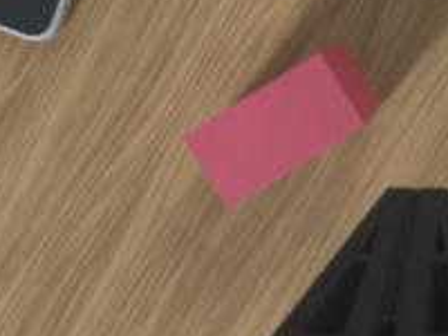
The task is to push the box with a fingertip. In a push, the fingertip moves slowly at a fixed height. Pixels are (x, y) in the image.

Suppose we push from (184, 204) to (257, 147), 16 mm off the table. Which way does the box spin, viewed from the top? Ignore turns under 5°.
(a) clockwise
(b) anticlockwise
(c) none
c
